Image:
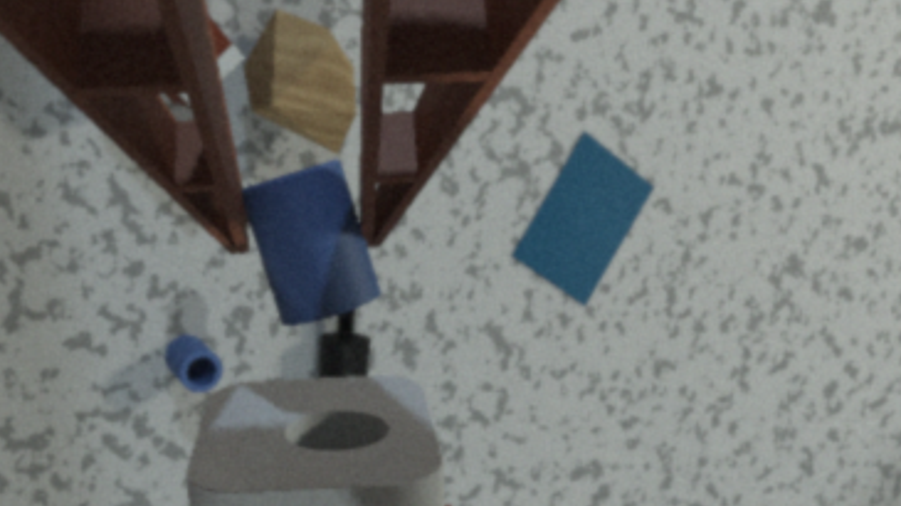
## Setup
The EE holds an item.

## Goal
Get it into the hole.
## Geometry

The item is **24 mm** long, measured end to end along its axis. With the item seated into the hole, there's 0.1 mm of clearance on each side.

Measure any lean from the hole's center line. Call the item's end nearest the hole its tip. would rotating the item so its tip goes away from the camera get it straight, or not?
yes

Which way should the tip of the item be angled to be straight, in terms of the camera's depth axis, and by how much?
Away from the camera, 6°

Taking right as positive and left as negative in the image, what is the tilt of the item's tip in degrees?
15°

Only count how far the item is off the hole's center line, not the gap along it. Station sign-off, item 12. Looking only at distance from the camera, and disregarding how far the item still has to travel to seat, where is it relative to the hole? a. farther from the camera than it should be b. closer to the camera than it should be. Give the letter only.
a

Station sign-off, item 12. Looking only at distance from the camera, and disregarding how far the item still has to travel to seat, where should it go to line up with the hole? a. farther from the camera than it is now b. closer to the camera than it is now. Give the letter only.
b
